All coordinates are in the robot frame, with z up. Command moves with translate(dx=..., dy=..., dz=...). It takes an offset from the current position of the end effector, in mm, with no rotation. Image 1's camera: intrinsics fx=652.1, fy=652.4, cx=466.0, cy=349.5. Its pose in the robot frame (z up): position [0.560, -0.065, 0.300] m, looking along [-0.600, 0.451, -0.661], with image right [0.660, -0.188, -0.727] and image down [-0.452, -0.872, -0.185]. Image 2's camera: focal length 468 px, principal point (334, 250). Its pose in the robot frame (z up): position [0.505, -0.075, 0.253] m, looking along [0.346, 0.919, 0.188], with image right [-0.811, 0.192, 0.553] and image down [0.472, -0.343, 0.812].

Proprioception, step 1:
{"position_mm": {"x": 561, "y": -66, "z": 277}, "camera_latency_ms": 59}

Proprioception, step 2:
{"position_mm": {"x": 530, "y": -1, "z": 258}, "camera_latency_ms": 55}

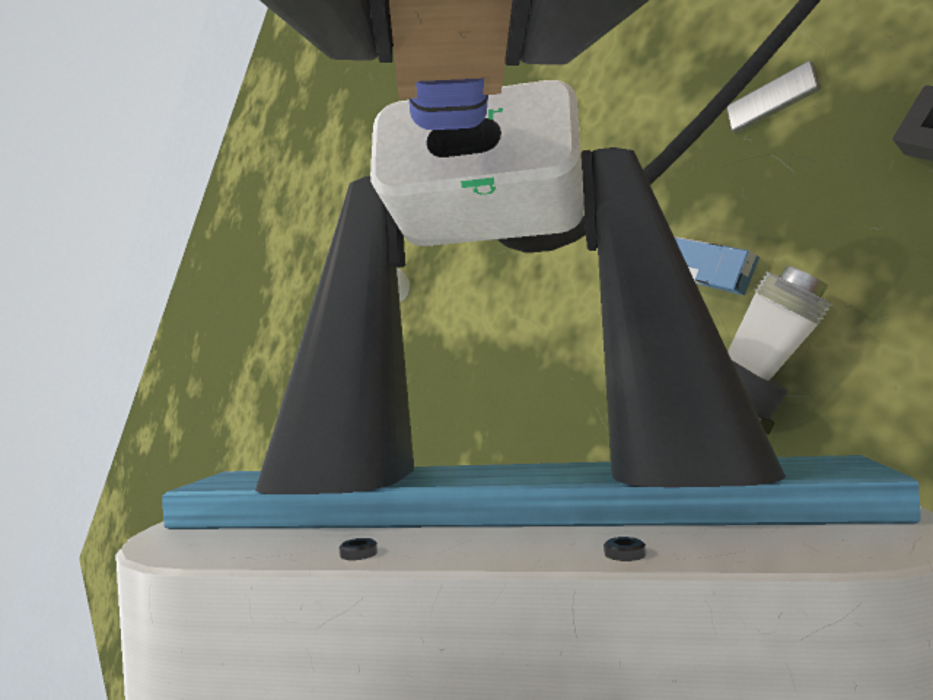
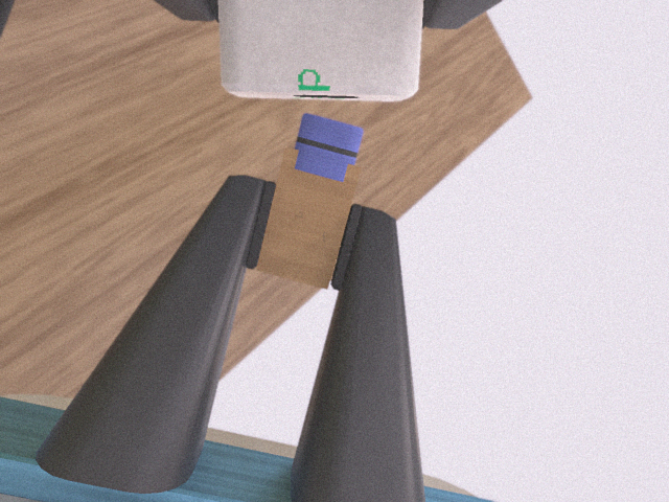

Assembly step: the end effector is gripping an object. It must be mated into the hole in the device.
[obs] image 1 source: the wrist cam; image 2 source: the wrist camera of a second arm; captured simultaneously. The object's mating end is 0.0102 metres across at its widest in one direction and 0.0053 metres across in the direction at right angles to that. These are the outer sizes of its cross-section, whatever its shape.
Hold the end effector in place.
translate(dx=0, dy=0, dz=0)

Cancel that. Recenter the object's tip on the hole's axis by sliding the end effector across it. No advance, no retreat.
translate(dx=1, dy=-2, dz=-1)

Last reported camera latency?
55 ms
